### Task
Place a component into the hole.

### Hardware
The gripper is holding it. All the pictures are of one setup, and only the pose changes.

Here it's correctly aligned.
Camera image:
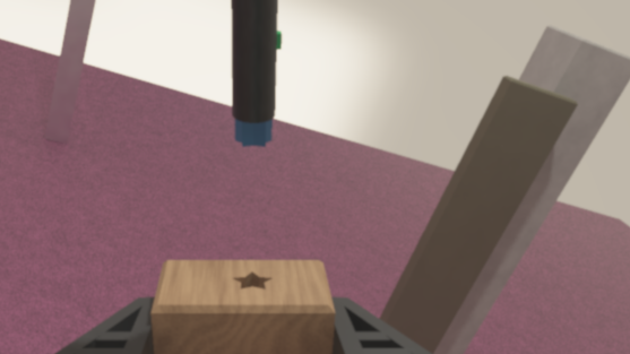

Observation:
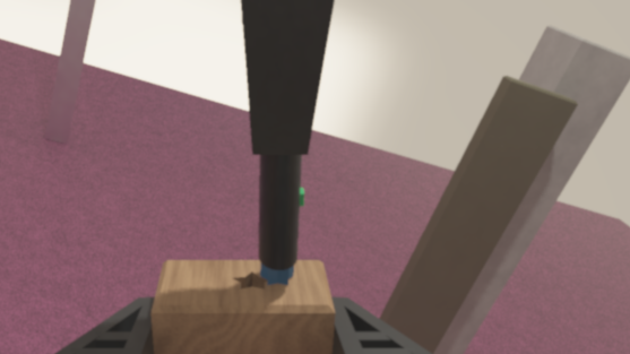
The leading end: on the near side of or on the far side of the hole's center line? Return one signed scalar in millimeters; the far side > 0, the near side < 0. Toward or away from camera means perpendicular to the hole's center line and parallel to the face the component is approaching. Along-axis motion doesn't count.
0.8
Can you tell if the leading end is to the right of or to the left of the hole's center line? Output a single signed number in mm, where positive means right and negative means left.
5.2
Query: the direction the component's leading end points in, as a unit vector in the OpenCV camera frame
[0.00, 0.86, 0.50]

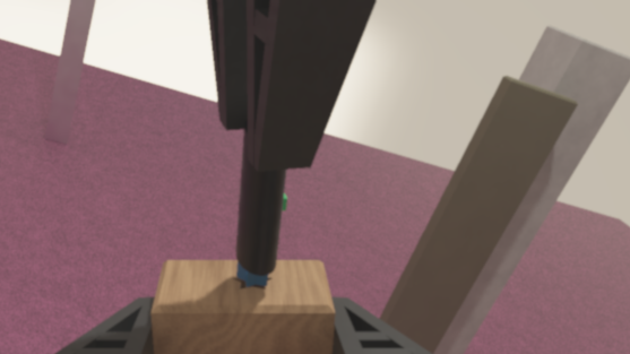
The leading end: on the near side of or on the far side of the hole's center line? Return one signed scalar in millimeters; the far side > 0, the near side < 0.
-0.3
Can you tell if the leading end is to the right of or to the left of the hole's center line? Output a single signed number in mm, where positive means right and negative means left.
0.3
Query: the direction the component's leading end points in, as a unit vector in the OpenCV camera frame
[-0.07, 0.80, 0.60]

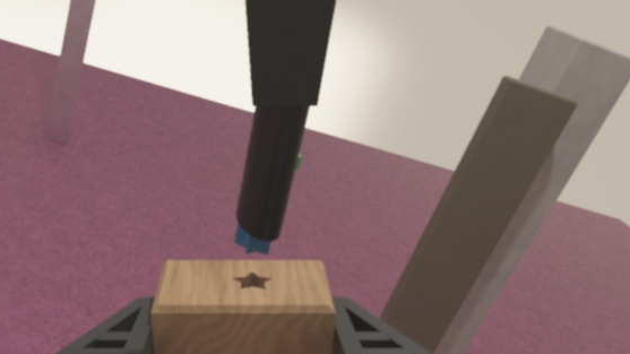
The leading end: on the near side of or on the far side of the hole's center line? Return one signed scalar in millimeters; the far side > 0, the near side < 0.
-9.6
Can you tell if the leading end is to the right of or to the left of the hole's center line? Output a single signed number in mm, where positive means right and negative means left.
0.1
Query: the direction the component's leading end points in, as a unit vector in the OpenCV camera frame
[-0.17, 0.79, 0.60]

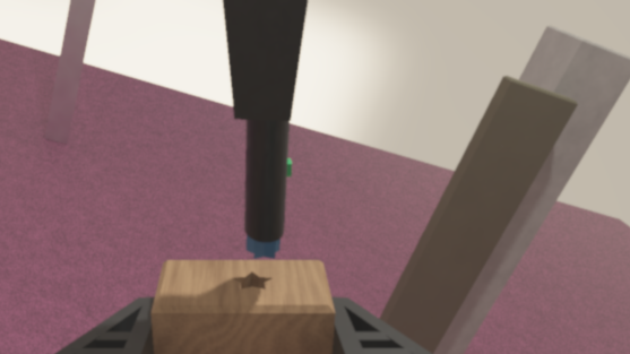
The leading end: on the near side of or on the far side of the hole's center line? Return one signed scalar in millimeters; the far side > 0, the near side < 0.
0.8
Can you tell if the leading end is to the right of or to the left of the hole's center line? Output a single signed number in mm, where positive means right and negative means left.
2.2
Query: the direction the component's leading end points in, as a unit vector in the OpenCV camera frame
[-0.02, 0.86, 0.51]

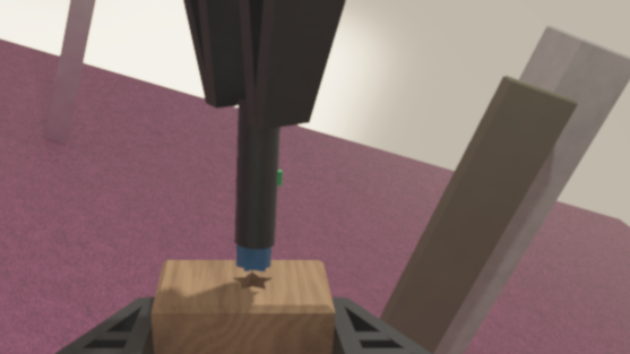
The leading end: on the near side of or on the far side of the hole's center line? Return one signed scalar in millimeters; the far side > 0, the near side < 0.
-3.8
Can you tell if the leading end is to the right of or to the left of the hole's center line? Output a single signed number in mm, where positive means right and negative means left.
0.2
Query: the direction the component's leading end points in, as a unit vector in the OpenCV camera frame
[-0.03, 0.95, 0.31]

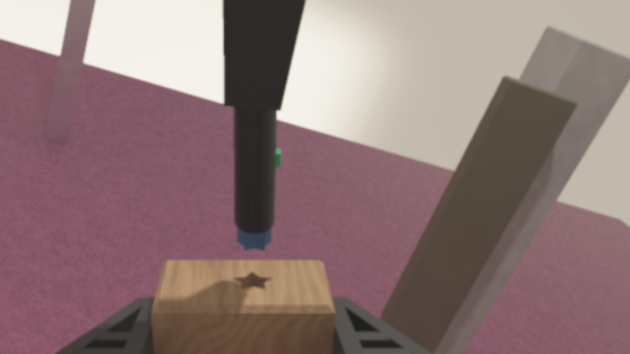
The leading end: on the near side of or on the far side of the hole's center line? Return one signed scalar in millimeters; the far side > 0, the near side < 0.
0.4
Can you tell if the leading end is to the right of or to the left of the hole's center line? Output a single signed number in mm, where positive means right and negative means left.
0.3
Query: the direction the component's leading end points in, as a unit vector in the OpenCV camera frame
[0.00, 0.86, 0.50]

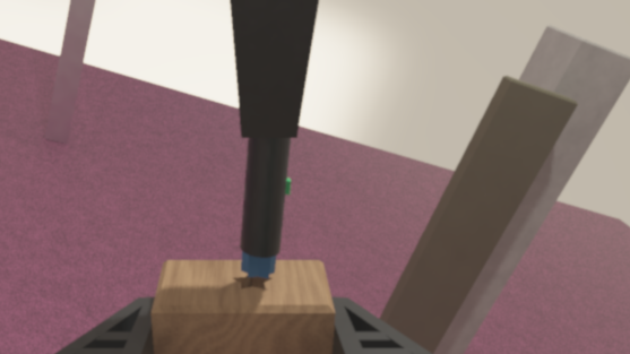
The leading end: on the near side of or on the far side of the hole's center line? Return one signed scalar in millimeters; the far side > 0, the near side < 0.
-3.1
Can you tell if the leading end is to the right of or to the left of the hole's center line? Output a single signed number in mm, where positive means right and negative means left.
1.1
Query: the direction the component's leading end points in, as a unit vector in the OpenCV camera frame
[-0.07, 0.93, 0.36]
